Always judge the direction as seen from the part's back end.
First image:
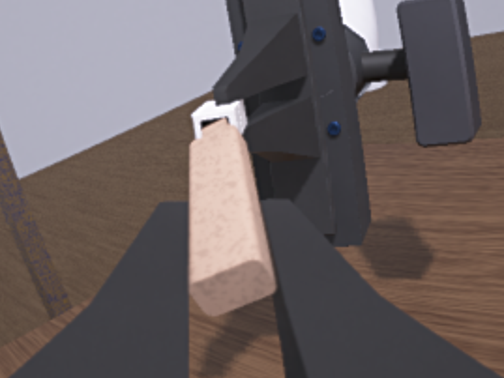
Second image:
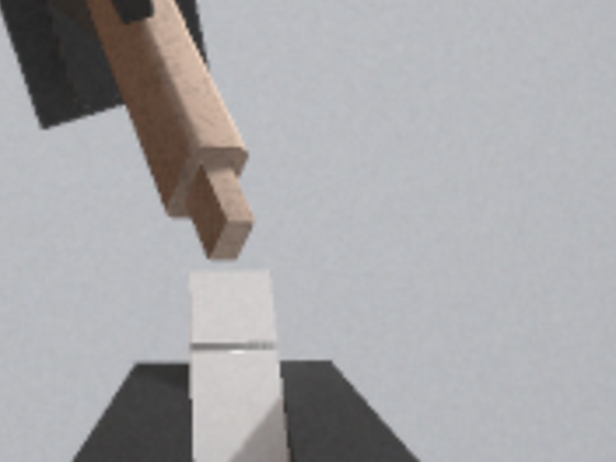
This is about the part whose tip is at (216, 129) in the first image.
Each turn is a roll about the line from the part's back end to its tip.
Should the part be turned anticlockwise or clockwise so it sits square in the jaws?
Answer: clockwise
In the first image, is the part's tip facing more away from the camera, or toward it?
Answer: away
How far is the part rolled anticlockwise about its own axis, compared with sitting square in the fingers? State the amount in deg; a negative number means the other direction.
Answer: 28
